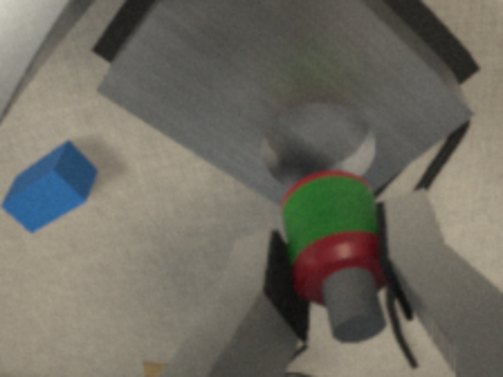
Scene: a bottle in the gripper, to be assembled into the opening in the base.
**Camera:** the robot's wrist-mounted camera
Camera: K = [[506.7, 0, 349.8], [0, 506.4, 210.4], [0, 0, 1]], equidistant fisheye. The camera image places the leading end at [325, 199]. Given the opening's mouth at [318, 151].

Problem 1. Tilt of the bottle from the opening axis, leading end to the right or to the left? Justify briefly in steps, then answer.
Leading end at [325, 199]
30 mm back along its center line: [350, 296]
If it were straight, that would be at [335, 294]
The difference has a component of 15.0 px to the right
At about 4.63 px/mm, that's 15.0 / 4.63 = 3.2 mm
Its back end leans asin(3.2 / 30) = 6° that way, so its leading end points to the left
So: left

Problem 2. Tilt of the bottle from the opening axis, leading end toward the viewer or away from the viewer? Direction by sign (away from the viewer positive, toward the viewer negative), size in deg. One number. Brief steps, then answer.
Leading end at [325, 199]
30 mm back along its center line: [350, 296]
If it were straight, that would be at [335, 294]
The difference has a component of 4.0 px away from the viewer
At about 2.68 px/mm, that's 4.0 / 2.68 = 1.5 mm
Its back end leans asin(1.5 / 30) = 3° that way, so its leading end points toward the viewer
So: -3

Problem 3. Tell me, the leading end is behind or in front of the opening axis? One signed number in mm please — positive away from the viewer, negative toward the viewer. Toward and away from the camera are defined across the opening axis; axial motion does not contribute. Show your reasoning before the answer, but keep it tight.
Leading end at [325, 199], opening at [318, 151]
Gap along the axis ≈ 17.5 mm
Pushed straight in, it lands at [321, 157]
Its miss has a component of 6.0 px away from the viewer
Scale that way ≈ 2.81 px/mm
Offset = 6.0 / 2.81 = 2.1 mm
So: 2.1
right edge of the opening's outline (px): [375, 145]
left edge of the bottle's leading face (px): [288, 206]
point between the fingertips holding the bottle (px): [341, 245]
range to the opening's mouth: 14.1 cm
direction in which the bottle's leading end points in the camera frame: [-0.21, -0.72, 0.66]
